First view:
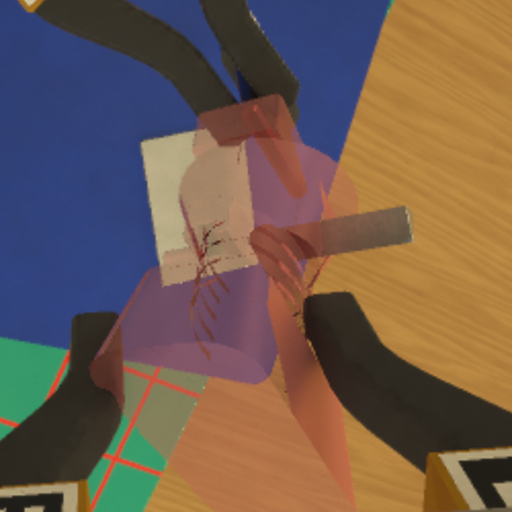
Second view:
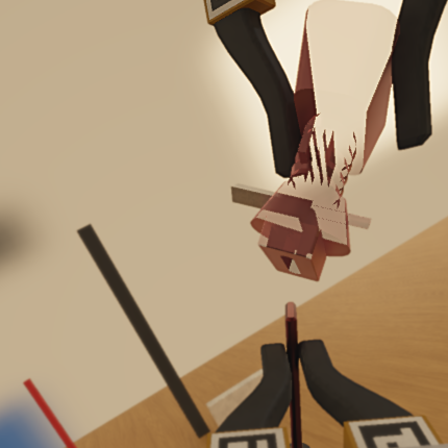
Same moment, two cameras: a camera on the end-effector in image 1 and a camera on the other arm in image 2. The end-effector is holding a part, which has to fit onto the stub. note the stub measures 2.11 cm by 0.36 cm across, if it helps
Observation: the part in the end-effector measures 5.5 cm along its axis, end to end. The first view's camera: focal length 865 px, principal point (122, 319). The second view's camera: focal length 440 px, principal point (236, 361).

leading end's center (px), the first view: (271, 170)
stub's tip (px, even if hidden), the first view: (275, 154)
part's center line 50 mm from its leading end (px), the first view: (238, 422)
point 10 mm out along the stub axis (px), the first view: (279, 171)
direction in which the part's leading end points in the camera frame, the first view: [0.19, -0.82, 0.55]
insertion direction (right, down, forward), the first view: [0.09, -0.47, 0.88]
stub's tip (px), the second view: (290, 308)
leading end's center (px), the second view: (291, 265)
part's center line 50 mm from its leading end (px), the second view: (345, 95)
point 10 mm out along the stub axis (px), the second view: (289, 276)
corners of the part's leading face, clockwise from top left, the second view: (256, 244), (310, 258), (319, 282), (276, 270)
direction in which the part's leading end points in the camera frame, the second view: [-0.30, 0.95, 0.06]
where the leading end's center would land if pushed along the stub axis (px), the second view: (293, 310)
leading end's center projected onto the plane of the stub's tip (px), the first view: (266, 147)
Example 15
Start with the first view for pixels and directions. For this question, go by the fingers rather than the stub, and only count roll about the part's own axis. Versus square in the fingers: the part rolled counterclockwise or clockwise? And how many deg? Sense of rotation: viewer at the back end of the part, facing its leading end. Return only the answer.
counterclockwise, 24°
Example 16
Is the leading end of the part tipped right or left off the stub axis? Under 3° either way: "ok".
right
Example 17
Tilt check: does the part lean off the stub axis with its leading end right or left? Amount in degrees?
right, 13°
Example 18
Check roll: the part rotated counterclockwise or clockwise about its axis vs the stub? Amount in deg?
clockwise, 11°
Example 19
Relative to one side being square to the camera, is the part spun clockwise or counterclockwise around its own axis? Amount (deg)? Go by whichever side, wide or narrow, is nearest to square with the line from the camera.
counterclockwise, 25°
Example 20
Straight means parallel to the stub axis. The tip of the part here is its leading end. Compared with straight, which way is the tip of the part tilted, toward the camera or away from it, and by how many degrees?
Toward the camera, 25°
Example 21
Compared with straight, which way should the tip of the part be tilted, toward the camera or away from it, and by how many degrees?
Away from the camera, 25°
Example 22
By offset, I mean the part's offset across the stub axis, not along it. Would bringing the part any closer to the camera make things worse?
Yes
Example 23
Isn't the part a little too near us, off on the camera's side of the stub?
Yes
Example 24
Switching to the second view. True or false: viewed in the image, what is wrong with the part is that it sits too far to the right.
True
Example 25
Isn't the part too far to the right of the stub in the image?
Yes
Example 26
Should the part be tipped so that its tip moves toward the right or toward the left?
Its tip should move toward the right.
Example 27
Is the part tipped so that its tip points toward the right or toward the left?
Its tip points toward the left.
